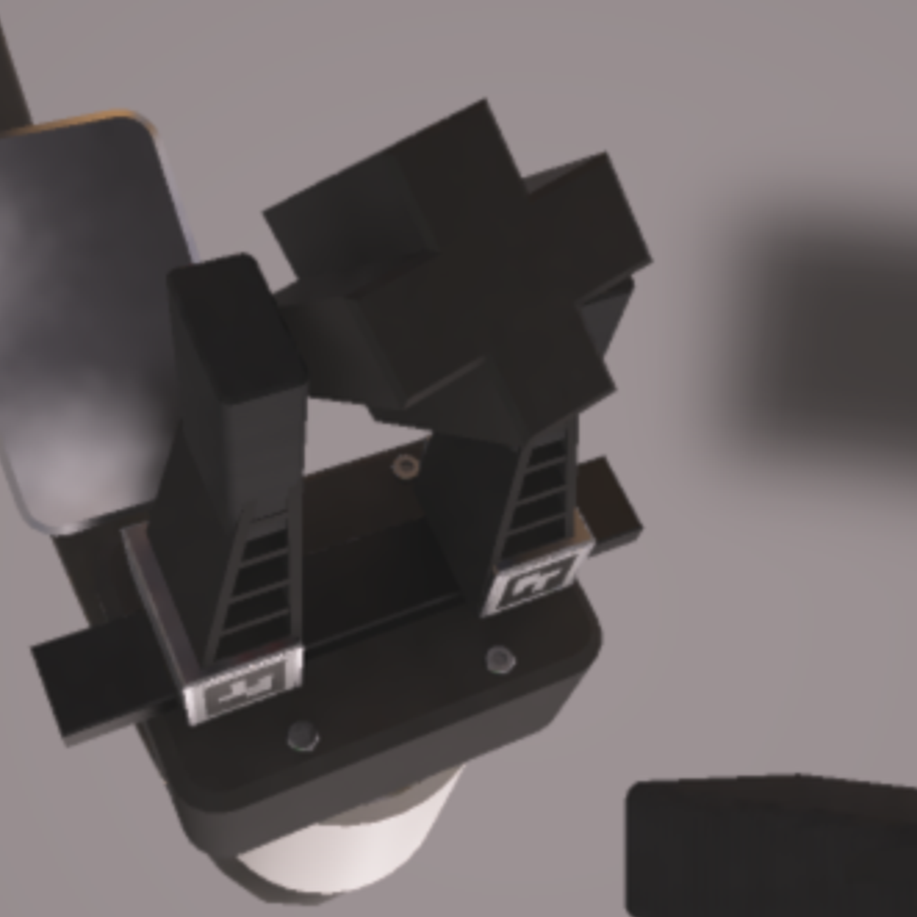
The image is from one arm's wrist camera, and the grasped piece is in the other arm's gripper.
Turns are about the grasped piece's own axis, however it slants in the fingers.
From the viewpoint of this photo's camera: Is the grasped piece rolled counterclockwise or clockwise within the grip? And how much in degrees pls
Counterclockwise, 13°
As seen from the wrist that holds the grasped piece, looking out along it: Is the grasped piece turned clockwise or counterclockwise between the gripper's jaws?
Clockwise
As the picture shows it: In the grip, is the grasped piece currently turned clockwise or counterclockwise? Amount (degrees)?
Counterclockwise, 13°
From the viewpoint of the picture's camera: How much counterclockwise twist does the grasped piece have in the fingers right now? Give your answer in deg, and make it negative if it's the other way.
13
